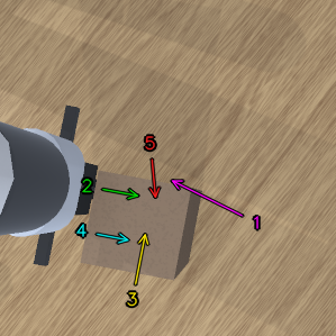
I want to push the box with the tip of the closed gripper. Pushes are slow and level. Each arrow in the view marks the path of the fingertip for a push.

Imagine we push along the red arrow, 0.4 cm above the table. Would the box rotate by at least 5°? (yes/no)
no
